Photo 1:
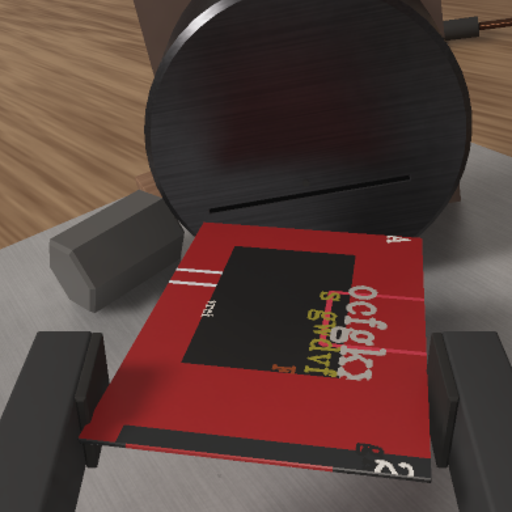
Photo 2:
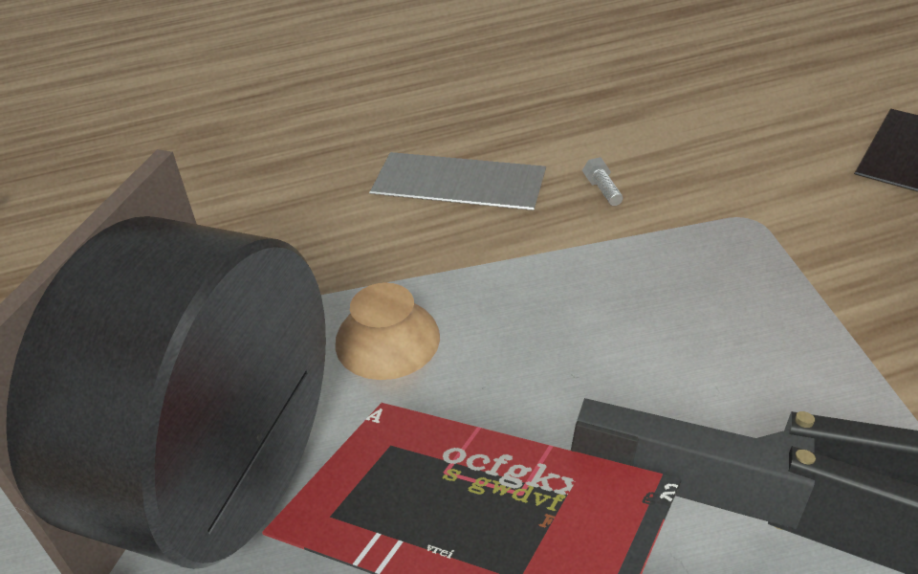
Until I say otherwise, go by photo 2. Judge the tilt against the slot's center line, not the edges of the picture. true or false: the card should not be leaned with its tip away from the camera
true

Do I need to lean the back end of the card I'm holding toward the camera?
No.

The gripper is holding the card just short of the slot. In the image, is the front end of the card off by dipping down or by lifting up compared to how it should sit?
up

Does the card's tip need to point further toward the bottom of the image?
Yes

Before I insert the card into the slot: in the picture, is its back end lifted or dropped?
Dropped

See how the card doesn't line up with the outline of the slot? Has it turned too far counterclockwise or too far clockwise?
clockwise
